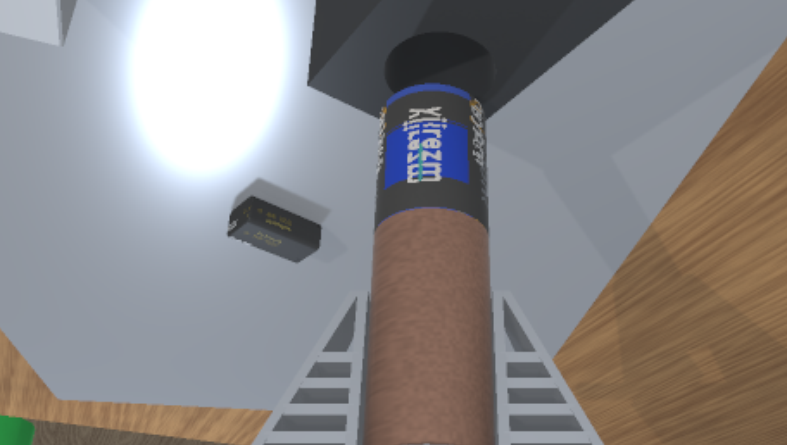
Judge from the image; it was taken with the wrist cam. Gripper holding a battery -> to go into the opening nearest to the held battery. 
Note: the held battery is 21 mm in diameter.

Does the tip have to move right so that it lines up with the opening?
Yes
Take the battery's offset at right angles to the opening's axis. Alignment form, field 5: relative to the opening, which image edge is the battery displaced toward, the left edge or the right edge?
Left edge
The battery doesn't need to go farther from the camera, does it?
No, it doesn't.
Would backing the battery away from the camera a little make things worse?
Yes
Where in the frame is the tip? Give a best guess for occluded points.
(432, 119)
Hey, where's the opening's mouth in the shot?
(440, 73)
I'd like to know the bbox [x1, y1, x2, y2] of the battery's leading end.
[380, 82, 485, 152]
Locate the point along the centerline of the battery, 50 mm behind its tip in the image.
(430, 348)
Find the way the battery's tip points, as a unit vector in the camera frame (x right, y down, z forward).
[0.00, -0.88, 0.48]
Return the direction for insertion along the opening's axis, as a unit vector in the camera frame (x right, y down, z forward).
[0.00, -0.89, 0.46]
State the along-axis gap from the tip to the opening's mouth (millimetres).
4.9 mm
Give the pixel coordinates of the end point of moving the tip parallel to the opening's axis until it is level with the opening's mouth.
(433, 100)
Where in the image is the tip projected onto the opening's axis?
(439, 93)
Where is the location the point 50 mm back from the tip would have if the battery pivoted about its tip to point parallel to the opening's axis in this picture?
(430, 351)
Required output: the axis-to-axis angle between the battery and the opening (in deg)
1°
